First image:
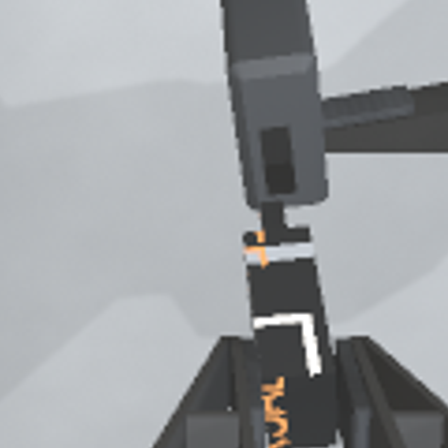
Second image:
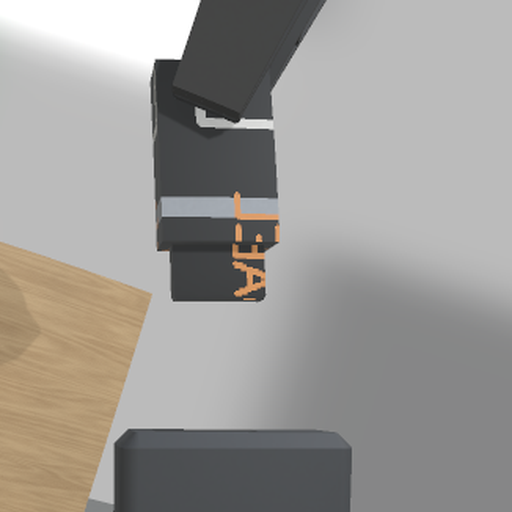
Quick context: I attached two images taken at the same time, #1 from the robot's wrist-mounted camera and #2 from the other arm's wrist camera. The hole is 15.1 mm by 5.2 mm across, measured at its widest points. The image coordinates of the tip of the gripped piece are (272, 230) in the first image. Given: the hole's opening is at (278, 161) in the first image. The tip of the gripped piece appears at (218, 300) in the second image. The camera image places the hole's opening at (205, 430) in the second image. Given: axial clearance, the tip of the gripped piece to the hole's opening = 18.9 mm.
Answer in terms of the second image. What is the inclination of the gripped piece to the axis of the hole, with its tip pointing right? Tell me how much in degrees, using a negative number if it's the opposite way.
1
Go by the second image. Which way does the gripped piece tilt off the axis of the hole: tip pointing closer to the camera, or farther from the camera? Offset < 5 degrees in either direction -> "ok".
ok
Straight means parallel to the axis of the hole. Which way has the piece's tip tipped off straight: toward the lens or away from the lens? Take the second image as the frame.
Away from the lens, by 2°.
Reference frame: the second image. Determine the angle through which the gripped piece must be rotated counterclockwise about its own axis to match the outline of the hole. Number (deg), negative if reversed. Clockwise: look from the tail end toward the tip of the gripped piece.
2
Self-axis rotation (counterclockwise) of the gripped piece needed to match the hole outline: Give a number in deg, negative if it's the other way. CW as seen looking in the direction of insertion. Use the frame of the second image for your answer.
2
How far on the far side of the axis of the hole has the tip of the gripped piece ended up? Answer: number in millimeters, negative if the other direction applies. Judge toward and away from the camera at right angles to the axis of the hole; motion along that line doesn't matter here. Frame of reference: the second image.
2.6
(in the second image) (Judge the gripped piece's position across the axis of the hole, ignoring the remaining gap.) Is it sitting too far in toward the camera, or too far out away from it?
Too far out away from it
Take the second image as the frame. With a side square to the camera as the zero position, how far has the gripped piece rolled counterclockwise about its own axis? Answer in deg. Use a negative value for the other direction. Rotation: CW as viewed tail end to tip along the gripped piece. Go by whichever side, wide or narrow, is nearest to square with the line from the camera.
9
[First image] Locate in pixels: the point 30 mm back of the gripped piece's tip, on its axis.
(296, 381)
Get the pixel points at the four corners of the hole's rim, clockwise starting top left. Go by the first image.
(258, 129), (289, 125), (296, 192), (267, 196)
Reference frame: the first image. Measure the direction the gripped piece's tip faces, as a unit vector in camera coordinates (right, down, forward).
[-0.06, -0.70, 0.71]
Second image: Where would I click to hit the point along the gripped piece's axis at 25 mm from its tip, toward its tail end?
(211, 136)
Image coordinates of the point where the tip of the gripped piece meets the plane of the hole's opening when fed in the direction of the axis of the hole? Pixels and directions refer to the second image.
(218, 429)
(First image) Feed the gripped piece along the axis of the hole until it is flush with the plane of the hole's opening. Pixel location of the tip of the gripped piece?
(264, 152)
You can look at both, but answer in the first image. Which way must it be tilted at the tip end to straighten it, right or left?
right
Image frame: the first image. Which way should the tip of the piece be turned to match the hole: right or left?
Right
